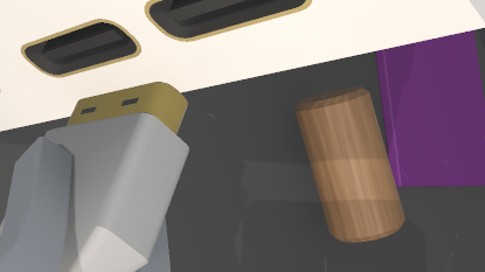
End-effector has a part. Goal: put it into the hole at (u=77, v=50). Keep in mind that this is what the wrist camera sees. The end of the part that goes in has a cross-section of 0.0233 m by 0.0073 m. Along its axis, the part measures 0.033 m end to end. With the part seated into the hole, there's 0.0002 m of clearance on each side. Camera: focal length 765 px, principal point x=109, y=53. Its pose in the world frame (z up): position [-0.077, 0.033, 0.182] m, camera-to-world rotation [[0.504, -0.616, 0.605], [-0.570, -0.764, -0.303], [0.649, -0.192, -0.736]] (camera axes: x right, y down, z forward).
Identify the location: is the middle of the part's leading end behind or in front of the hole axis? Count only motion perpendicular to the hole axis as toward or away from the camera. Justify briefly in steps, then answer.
Leading end at x=130, y=102, hole at x=77, y=50
Gap along the axis ≈ 0.4 mm
Pushed straight in, it lands at x=131, y=100
Its miss has a component of 23.0 px away from the viewer
Scale that way ≈ 3.04 px/mm
Offset = 23.0 / 3.04 = 7.6 mm
Answer: Behind
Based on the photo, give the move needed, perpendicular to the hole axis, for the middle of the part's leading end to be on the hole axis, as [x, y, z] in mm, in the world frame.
[-3.0, 13.3, 0.7]
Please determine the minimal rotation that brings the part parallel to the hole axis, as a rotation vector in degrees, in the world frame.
[0, 0, 0]
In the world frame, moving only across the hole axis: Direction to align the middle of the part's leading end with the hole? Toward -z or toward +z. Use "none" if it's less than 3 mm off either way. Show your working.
Move to the right ≈ -11.4 mm, along [0.19, -0.84, 0.51]
Move away from the viewer ≈ -7.6 mm, along [0.11, -0.50, -0.86]
z: -11.4 × 0.51 + -7.6 × -0.86 = 0.7 mm
Answer: none
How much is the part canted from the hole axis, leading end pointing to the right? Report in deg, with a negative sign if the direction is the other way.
0
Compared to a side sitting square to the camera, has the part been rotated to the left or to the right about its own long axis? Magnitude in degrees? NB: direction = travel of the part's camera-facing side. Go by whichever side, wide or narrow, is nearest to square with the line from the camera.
34° right
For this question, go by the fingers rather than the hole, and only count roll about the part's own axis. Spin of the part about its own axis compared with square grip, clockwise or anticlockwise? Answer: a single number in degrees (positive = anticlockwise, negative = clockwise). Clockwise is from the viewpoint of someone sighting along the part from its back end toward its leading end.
-11
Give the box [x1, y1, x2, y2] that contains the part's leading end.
[78, 80, 188, 121]
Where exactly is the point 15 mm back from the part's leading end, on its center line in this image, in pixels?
x=97, y=179
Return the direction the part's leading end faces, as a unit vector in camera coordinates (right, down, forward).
[0.36, -0.77, 0.53]
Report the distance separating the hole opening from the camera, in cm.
12.2 cm
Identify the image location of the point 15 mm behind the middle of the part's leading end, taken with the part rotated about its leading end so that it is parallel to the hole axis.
x=96, y=179
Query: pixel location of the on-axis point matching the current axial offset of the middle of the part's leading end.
x=76, y=52
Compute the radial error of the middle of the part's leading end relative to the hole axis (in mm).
13.7
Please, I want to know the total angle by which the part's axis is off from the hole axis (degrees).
0
